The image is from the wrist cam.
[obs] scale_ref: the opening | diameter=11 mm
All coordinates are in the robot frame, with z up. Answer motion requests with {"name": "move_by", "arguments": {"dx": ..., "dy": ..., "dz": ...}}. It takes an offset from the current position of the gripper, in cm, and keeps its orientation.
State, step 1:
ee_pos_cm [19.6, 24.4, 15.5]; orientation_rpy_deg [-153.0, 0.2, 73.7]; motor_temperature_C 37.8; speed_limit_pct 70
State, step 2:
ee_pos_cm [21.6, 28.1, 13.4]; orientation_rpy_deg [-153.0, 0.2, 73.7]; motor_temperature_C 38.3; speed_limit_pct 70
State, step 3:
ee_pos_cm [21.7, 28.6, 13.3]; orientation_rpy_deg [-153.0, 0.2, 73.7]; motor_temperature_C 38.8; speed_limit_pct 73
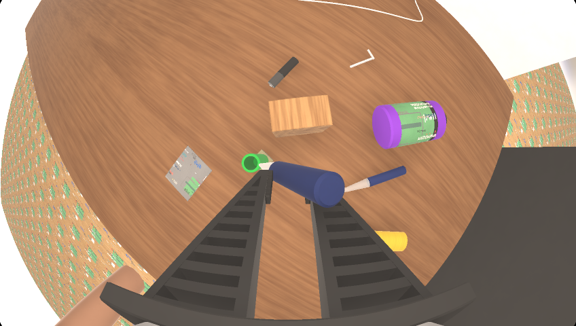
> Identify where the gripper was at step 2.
[21.6, 28.1, 13.4]
